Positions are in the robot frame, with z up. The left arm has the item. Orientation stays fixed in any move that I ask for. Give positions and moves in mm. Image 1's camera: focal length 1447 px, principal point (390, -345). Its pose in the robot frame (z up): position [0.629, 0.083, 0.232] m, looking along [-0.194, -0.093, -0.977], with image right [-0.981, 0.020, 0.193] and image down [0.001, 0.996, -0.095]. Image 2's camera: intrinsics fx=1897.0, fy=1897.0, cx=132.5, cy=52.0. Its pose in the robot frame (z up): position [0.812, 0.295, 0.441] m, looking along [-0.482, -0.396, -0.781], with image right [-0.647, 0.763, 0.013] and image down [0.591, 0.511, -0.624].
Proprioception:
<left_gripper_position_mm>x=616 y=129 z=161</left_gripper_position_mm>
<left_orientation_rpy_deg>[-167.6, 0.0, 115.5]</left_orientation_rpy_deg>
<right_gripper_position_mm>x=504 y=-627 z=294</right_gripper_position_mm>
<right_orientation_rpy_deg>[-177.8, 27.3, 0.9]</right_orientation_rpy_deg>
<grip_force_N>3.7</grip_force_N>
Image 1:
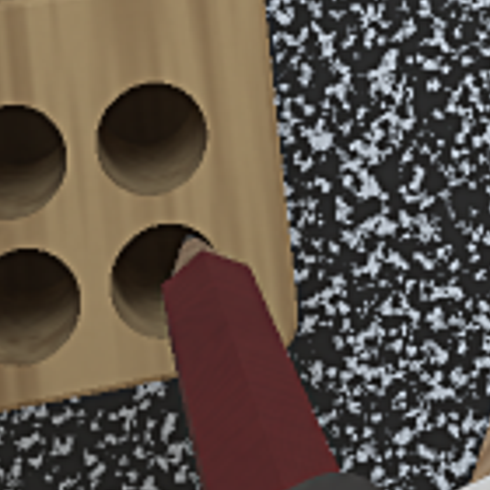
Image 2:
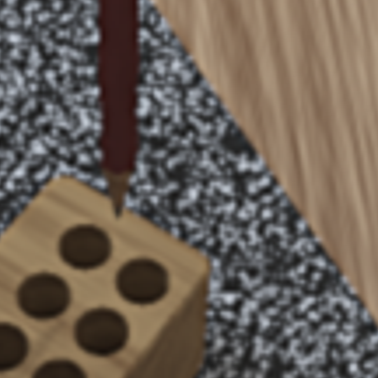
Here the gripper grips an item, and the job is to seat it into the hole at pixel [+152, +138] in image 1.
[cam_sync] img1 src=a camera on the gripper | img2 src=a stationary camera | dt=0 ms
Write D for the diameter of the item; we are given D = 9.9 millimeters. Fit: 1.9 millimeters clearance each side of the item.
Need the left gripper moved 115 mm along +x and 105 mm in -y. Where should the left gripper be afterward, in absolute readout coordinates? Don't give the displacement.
x=731 y=24 z=161
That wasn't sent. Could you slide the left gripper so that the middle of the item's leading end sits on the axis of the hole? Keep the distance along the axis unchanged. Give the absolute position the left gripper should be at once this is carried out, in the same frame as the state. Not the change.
x=620 y=122 z=161
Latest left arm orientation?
[-167.6, 0.0, 115.5]
